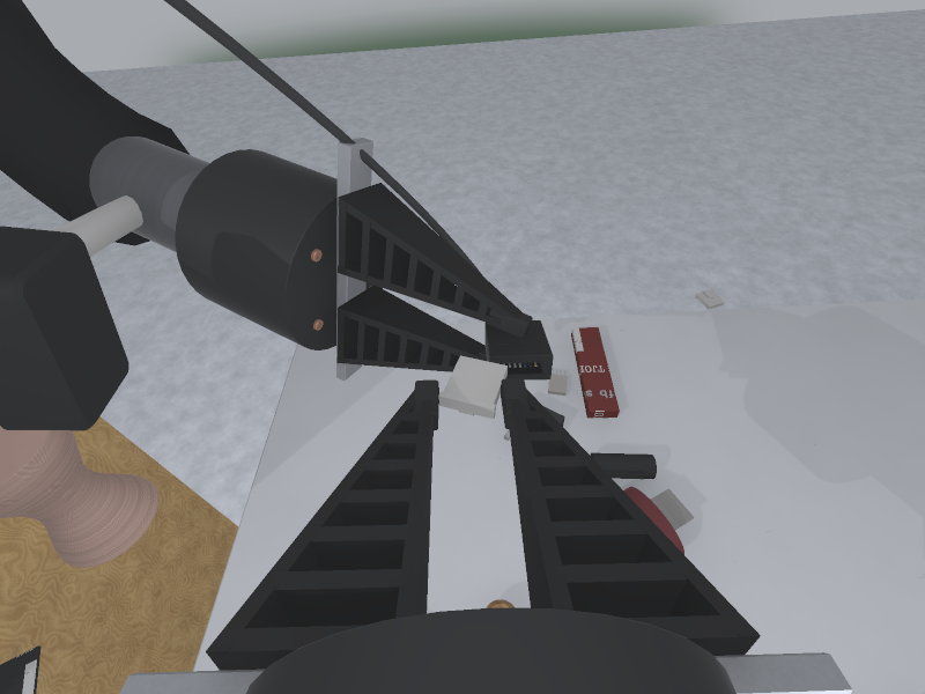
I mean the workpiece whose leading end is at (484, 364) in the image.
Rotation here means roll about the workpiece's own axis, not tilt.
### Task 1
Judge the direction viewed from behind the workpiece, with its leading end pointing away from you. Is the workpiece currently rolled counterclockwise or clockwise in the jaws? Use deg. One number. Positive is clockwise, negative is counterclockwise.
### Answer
-2

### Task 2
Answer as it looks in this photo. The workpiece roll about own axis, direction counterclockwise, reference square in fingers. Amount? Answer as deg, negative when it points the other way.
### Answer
+2

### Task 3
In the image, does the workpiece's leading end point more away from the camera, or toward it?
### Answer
away
